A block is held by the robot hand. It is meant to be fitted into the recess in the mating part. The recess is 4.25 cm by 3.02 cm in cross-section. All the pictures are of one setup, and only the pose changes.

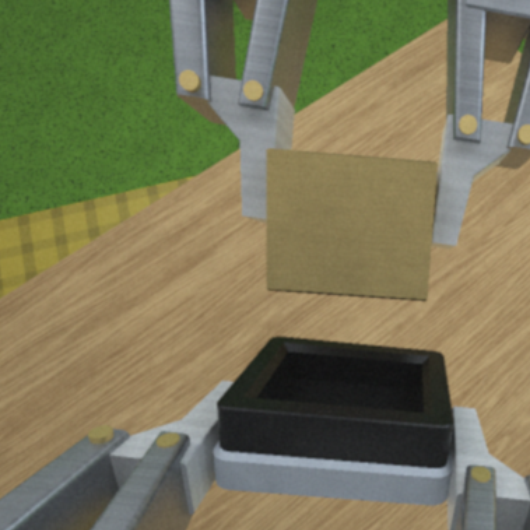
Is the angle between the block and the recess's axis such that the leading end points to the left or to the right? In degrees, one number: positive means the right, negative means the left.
1
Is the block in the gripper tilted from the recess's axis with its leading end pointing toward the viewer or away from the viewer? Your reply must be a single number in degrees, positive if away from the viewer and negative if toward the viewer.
-9
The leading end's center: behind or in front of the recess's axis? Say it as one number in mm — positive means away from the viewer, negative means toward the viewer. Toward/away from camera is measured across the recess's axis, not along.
12
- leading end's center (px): [354, 289]
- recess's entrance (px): [349, 373]
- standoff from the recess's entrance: 21 mm

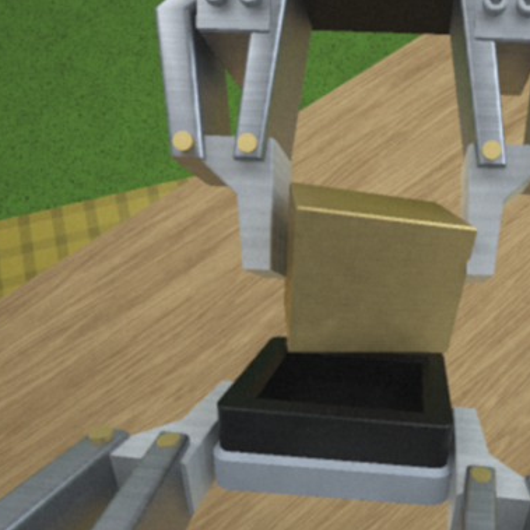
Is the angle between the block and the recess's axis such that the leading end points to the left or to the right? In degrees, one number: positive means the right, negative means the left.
-4
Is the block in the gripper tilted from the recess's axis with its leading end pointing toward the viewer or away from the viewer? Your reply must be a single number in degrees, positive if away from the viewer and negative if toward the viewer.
5
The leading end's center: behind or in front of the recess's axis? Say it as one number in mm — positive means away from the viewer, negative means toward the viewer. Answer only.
4
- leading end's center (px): [362, 327]
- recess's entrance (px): [349, 373]
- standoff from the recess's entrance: 13 mm

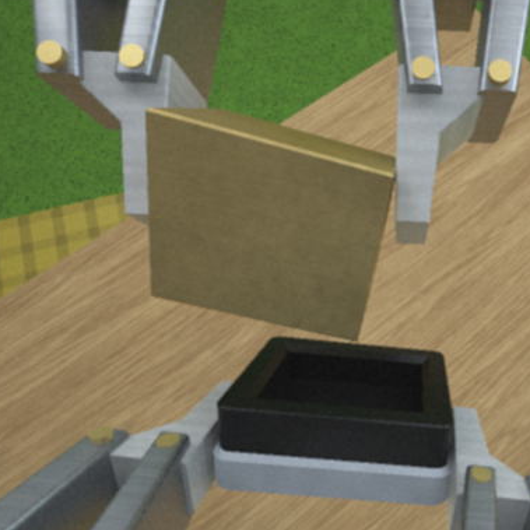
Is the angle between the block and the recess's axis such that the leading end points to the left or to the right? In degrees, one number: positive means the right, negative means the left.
-7
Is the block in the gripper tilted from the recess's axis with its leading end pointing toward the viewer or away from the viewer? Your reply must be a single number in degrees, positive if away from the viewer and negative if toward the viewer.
8
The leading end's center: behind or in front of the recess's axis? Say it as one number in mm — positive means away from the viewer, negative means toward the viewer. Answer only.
-9
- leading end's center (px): [278, 293]
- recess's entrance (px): [349, 373]
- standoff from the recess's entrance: 25 mm

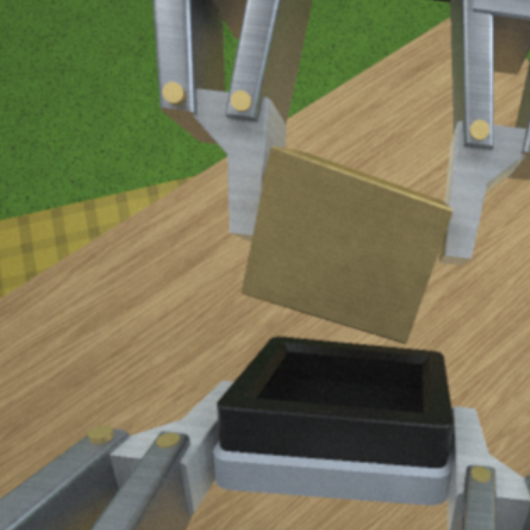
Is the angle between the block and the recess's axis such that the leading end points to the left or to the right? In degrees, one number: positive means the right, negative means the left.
-13
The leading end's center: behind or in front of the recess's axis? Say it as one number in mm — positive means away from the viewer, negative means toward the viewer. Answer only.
5
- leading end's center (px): [335, 303]
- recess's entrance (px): [349, 373]
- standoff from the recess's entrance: 19 mm

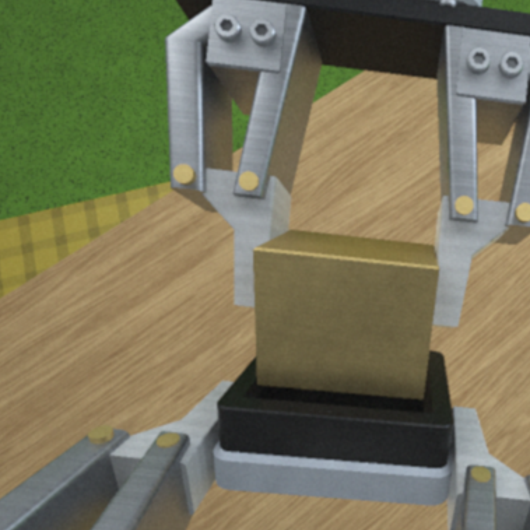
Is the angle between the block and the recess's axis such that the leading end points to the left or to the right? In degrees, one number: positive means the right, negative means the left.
0
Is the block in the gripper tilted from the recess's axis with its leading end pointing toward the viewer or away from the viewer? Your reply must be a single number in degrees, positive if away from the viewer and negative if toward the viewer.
0
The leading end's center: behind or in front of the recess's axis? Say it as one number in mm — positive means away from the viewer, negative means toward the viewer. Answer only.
0
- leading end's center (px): [349, 368]
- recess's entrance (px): [349, 373]
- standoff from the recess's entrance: 2 mm

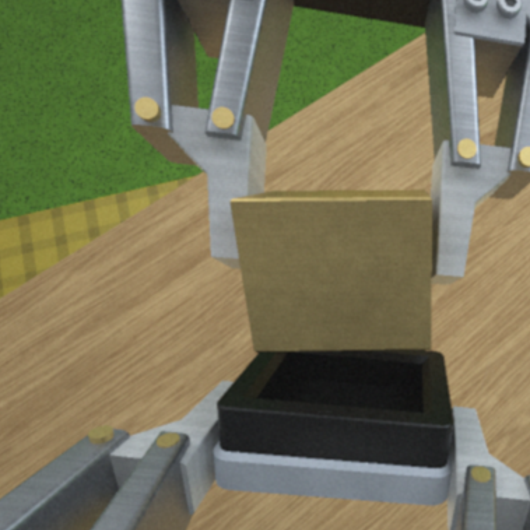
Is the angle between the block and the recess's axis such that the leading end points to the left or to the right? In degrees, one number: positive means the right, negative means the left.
6
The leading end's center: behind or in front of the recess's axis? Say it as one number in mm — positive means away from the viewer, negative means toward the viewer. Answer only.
-3
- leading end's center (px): [351, 329]
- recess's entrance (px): [349, 373]
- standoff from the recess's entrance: 14 mm

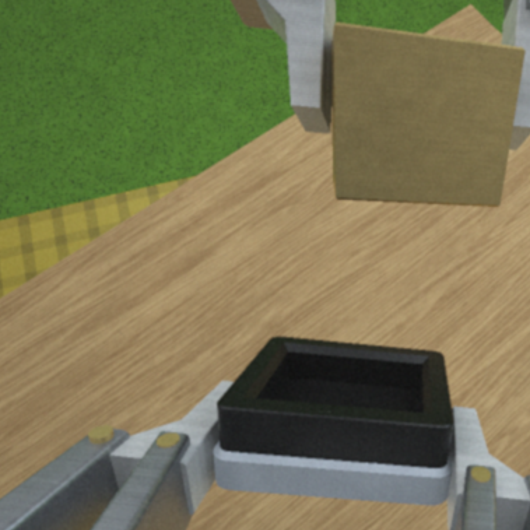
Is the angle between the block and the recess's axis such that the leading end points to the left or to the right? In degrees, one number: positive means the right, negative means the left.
2
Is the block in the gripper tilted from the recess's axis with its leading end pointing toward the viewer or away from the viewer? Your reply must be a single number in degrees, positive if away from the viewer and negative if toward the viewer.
6
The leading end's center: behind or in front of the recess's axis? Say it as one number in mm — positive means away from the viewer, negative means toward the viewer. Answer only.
14
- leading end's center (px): [410, 193]
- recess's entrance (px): [349, 373]
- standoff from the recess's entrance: 50 mm

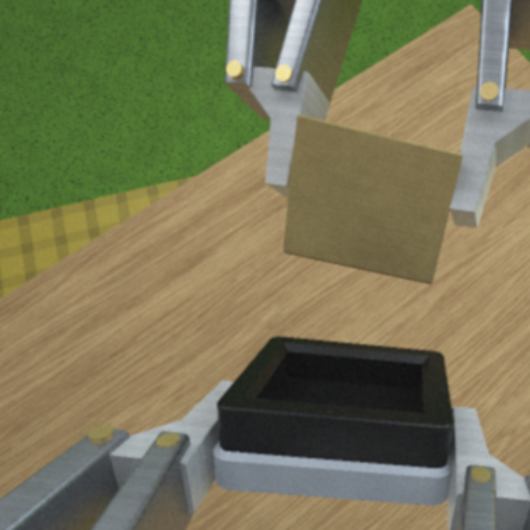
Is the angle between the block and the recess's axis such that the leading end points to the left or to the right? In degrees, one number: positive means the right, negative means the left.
-6
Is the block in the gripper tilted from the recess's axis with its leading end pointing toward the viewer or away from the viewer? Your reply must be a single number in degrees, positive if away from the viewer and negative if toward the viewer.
1
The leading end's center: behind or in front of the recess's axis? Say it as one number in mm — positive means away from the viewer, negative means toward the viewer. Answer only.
21
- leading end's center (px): [364, 258]
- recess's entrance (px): [349, 373]
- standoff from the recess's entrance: 29 mm
